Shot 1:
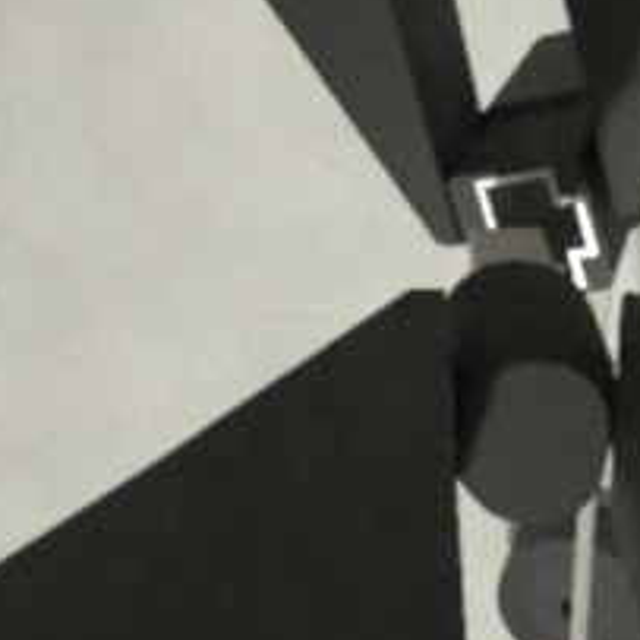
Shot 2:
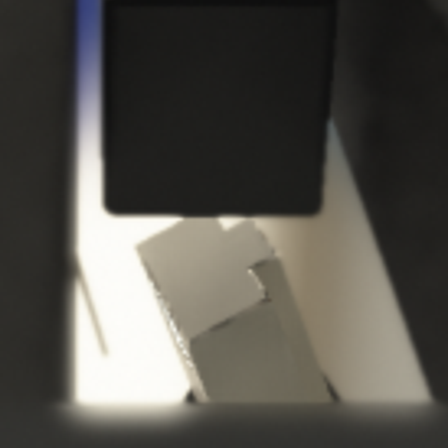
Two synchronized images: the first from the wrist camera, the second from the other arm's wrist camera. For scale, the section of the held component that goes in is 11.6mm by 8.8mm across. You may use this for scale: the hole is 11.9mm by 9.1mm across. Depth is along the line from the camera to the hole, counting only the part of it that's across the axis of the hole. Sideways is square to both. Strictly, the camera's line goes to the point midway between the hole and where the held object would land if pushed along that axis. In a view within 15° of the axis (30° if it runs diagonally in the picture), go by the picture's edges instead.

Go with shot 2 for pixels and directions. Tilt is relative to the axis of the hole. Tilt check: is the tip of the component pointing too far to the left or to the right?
left

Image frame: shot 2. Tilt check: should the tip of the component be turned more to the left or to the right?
right

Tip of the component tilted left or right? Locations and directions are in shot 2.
Left
